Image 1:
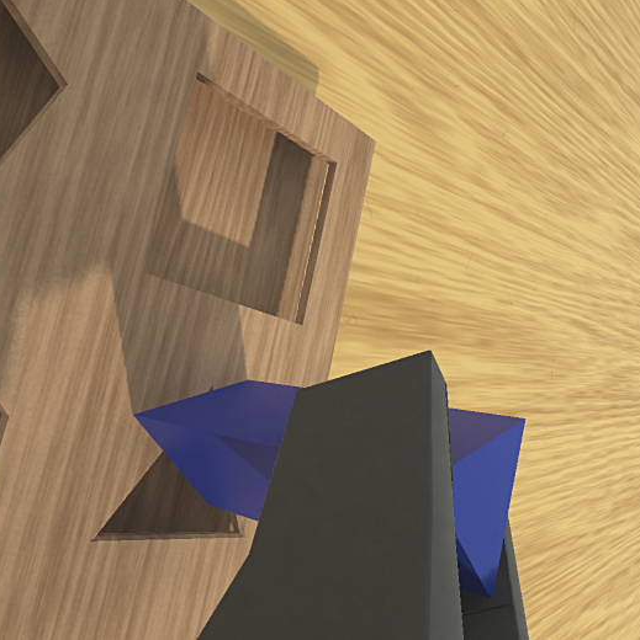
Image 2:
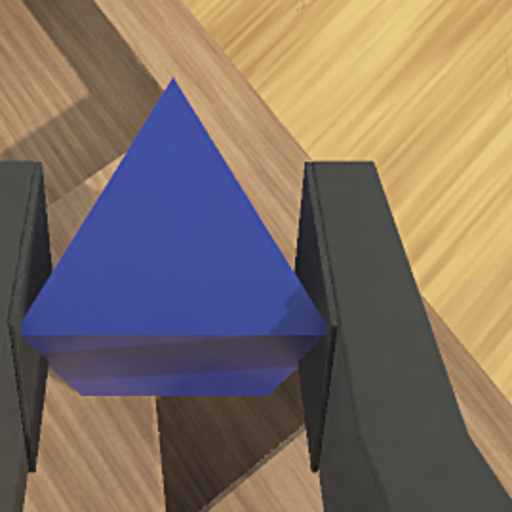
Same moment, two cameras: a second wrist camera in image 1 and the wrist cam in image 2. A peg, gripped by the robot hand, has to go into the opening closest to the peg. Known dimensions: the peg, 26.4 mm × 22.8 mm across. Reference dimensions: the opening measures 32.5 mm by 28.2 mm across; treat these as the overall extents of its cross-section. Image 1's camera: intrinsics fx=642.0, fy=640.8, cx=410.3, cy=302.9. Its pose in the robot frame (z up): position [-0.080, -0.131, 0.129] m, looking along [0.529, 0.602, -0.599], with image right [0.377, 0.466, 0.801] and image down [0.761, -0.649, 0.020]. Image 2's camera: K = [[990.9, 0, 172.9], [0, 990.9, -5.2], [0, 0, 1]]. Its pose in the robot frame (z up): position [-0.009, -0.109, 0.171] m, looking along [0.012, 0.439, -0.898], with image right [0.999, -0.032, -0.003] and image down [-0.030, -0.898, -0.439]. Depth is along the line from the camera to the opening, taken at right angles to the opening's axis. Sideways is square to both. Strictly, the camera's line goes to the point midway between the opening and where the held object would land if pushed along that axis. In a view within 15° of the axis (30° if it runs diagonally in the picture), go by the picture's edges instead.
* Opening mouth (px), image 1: [188, 486]
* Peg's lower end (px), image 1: [199, 432]
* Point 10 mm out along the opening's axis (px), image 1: [220, 496]
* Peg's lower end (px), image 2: [174, 339]
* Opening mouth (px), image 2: [221, 399]
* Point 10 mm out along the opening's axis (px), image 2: [224, 394]
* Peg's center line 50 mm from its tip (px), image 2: [173, 276]
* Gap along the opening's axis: 0 mm
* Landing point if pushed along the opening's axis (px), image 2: [174, 339]
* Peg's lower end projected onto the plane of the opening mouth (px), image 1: [199, 432]
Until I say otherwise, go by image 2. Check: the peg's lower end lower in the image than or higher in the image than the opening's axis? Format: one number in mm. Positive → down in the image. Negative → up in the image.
-8
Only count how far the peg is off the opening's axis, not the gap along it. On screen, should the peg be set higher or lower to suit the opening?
lower
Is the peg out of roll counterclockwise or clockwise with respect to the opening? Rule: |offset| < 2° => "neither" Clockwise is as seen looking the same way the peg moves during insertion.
Clockwise
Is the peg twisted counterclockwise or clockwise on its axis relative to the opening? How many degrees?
Clockwise, 36°
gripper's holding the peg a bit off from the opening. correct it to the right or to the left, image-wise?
to the right
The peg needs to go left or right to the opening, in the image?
Right
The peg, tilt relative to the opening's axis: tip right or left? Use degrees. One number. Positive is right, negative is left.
0
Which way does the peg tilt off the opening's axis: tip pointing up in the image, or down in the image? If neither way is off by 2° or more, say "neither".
neither
